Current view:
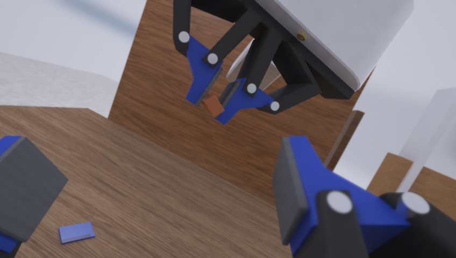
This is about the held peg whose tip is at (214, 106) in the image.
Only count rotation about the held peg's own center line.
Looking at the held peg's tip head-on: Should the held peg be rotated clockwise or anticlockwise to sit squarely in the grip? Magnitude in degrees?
anticlockwise, 23°
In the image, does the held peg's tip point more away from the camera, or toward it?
toward
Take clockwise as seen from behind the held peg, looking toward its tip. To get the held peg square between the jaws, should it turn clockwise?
yes
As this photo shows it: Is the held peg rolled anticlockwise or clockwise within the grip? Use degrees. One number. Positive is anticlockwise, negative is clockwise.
-23
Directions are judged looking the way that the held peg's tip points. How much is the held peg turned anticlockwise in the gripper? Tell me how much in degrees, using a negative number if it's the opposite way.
23
